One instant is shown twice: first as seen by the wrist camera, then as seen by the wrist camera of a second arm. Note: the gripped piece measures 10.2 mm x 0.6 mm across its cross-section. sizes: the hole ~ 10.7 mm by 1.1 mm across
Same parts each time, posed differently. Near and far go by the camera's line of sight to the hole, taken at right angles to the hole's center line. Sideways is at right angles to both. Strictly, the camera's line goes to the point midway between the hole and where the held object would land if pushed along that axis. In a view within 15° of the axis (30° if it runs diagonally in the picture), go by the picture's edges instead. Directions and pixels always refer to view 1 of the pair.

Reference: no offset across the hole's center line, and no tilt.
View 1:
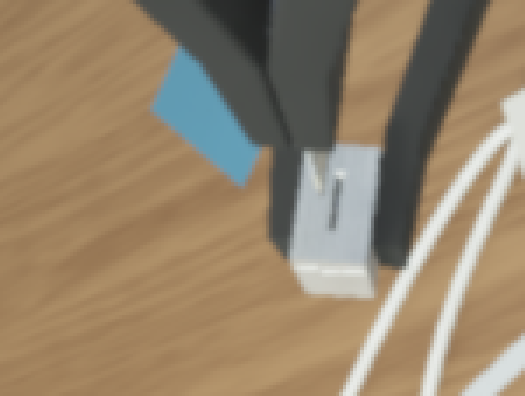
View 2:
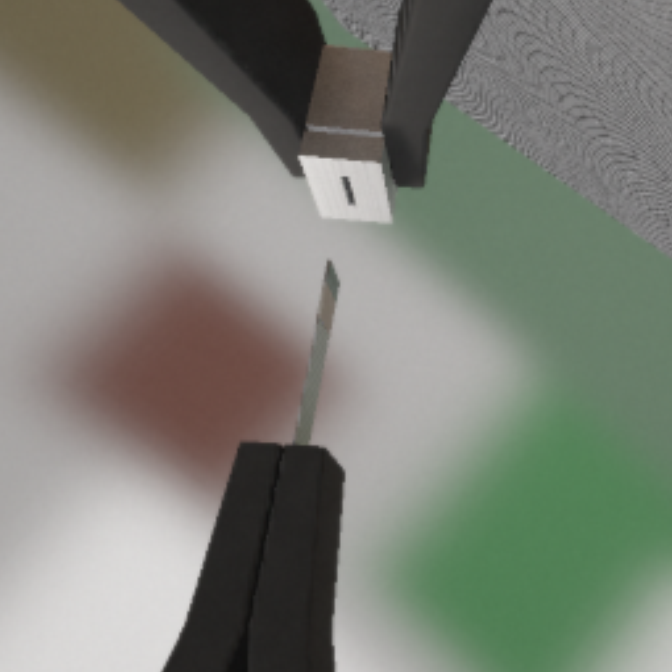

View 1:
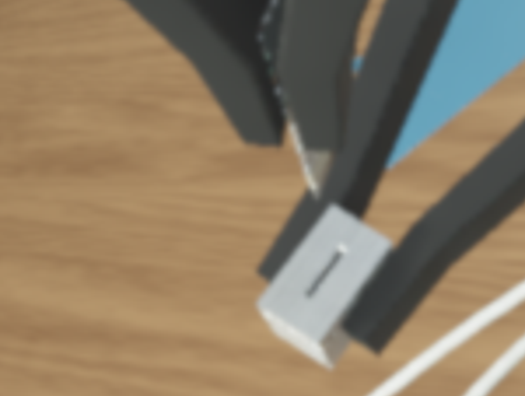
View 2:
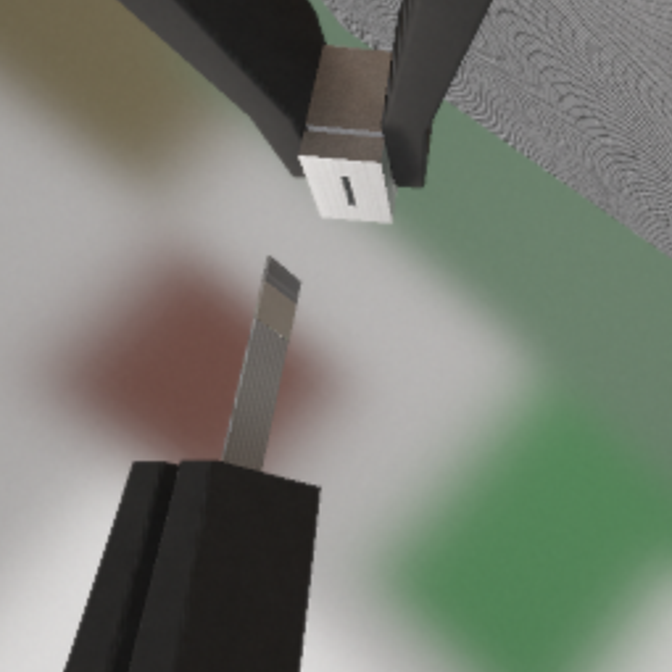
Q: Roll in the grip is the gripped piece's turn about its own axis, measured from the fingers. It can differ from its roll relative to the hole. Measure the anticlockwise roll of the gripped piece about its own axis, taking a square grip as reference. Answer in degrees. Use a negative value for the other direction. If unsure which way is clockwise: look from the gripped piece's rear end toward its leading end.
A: -13
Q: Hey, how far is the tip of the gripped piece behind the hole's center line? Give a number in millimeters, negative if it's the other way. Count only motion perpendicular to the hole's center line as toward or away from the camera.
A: 11
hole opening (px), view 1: [325, 272]
